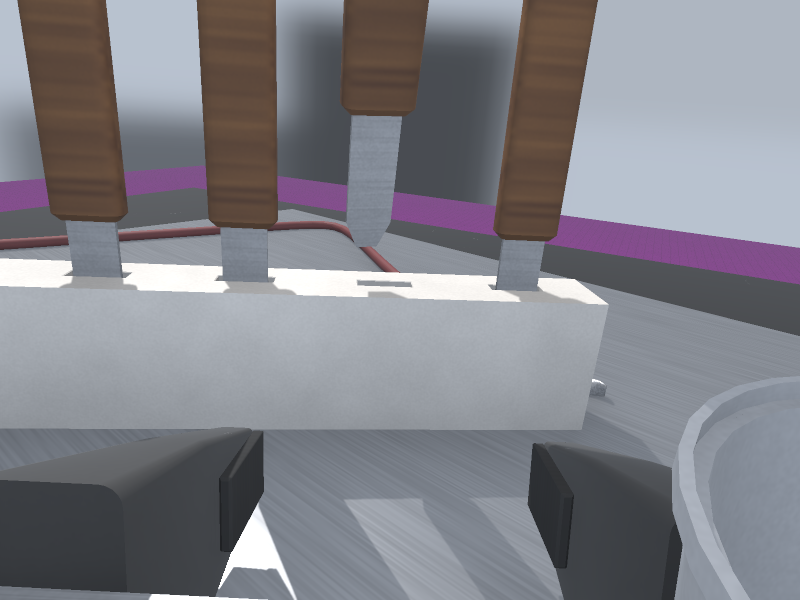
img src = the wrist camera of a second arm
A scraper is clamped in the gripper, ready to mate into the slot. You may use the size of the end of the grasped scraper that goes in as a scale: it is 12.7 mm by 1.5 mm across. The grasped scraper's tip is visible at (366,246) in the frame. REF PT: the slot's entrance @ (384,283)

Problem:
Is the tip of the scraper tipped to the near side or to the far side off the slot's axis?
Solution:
far side
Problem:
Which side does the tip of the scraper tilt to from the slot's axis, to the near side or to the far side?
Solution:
far side
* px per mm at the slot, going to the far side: 1.0
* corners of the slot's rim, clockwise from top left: (357,279), (410,281), (412,287), (357,285)
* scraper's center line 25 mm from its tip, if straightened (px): (370,157)
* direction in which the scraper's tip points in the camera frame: [-0.10, 0.79, 0.60]
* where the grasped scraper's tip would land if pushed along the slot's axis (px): (364,282)
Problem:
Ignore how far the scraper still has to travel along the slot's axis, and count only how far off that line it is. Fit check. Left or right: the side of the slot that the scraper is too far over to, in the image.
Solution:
Left
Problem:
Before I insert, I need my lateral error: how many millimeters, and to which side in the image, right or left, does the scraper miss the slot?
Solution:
6.1 mm, left
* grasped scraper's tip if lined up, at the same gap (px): (387,247)
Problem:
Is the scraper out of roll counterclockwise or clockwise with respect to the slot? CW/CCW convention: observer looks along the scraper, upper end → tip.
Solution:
counterclockwise
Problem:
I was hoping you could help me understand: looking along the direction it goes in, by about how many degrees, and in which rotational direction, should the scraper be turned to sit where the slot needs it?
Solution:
11° clockwise
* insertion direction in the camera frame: [-0.07, 0.94, 0.35]
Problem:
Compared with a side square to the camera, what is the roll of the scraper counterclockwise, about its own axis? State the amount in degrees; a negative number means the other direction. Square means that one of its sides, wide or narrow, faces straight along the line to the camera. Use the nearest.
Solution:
15
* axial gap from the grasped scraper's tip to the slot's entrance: 11.2 mm
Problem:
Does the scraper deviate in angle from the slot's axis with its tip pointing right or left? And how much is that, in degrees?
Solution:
2 deg left
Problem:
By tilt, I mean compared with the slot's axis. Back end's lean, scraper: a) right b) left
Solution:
a
